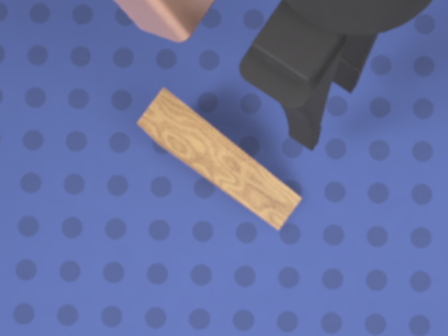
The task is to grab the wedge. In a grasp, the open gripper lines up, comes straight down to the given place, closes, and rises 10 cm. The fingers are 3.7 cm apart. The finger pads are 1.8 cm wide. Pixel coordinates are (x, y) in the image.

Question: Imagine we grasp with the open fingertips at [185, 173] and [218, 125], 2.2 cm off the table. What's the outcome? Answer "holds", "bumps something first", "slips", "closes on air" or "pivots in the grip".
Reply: holds
